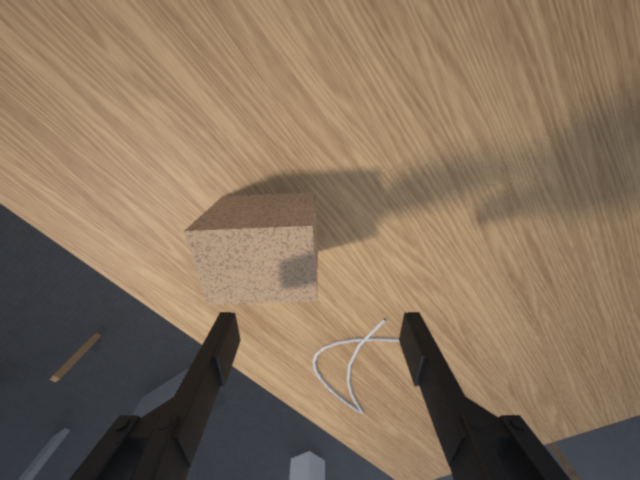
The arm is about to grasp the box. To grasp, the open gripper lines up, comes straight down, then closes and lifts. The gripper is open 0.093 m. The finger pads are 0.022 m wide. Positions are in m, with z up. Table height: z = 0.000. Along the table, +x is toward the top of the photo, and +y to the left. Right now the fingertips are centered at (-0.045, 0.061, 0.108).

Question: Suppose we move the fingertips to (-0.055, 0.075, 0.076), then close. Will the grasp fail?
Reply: Yes.

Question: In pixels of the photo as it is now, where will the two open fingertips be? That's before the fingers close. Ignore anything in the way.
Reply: (233, 302) and (365, 302)
